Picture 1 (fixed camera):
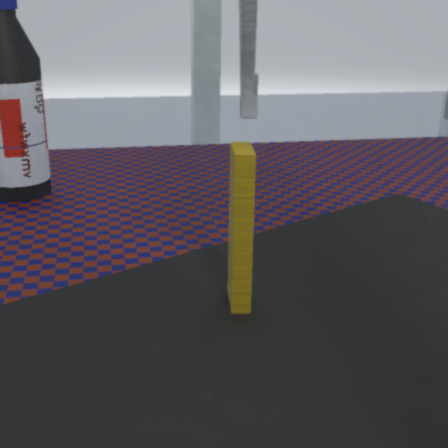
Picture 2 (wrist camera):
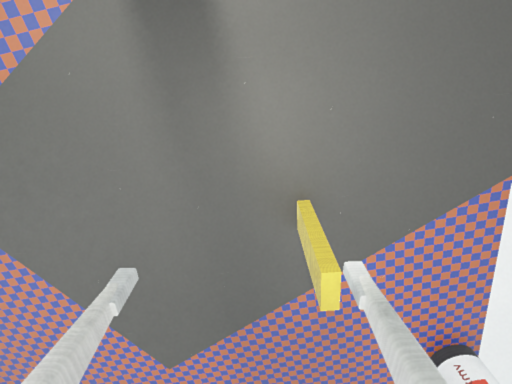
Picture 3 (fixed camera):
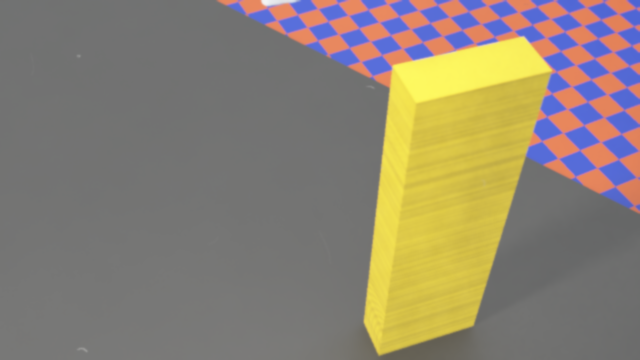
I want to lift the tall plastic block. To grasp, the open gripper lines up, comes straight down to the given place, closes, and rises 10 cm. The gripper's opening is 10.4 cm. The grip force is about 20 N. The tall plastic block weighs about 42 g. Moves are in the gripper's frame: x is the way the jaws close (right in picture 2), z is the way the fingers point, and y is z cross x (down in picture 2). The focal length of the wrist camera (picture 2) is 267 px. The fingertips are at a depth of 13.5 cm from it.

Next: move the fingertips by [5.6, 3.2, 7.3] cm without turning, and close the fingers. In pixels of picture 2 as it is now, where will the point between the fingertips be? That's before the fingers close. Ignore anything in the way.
[316, 239]

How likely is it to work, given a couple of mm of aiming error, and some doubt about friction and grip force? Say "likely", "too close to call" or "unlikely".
likely

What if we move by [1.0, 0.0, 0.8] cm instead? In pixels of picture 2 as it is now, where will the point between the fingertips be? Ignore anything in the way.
[259, 259]

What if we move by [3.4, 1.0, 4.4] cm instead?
[294, 236]

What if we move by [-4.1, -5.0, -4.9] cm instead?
[66, 245]

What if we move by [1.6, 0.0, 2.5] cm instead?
[269, 240]

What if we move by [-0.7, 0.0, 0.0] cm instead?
[225, 270]

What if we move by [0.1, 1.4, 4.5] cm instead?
[246, 243]

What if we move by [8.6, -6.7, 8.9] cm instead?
[362, 107]

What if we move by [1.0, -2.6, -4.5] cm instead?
[259, 298]
